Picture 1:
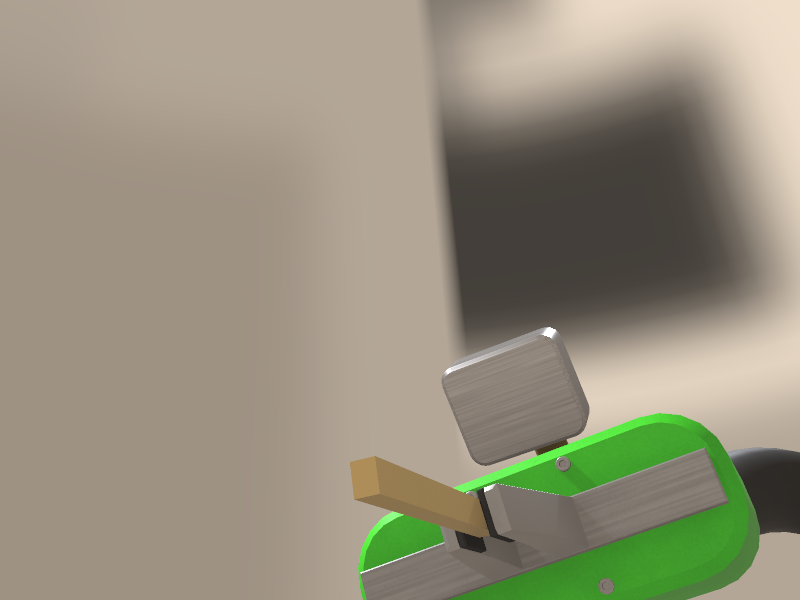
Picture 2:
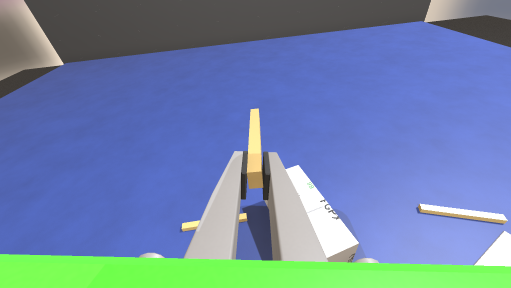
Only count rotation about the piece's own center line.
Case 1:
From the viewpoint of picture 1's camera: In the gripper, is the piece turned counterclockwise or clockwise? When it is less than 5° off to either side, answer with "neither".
clockwise
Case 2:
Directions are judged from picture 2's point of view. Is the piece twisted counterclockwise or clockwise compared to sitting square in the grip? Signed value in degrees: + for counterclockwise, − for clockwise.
7.9
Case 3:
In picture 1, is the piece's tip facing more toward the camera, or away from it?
toward
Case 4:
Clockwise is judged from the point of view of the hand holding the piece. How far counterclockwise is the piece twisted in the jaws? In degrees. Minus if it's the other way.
7.9
